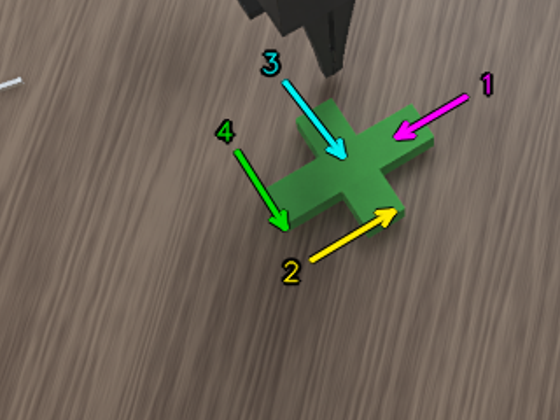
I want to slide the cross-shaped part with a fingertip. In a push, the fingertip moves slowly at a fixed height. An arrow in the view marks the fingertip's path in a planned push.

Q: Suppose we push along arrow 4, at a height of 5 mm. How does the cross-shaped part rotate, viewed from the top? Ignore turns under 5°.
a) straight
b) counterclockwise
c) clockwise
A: b
